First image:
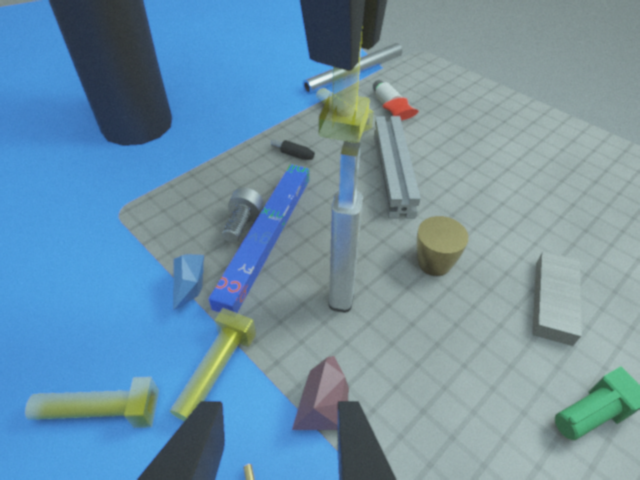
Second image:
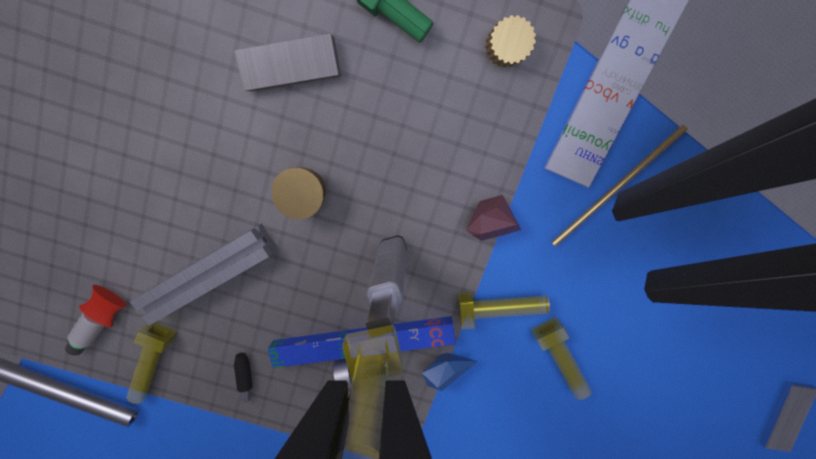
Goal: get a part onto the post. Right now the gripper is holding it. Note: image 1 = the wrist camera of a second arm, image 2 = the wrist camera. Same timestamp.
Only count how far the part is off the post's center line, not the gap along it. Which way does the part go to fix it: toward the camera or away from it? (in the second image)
Toward the camera, 5 mm.
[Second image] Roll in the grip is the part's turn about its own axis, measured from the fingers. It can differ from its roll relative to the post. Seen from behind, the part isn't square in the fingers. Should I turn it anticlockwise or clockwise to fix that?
clockwise
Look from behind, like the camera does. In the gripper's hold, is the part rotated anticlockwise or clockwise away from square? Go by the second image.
It's rotated anticlockwise by 12.5 degrees.
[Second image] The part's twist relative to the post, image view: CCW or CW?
CW
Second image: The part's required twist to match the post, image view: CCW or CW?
CCW
